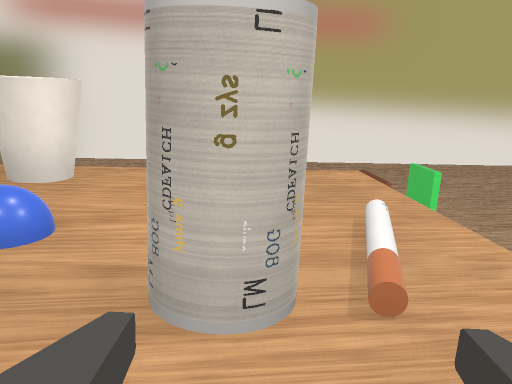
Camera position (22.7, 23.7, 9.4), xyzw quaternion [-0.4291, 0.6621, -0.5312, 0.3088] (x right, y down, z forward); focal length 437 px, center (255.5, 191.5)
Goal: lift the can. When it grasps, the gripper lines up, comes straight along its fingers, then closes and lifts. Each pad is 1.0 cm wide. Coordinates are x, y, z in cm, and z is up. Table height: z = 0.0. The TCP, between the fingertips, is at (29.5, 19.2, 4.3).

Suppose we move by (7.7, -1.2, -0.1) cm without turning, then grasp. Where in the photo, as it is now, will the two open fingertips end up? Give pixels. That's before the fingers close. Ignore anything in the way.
(125, 221) and (304, 229)

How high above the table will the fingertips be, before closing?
4.1 cm

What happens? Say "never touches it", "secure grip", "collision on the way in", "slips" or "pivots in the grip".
slips
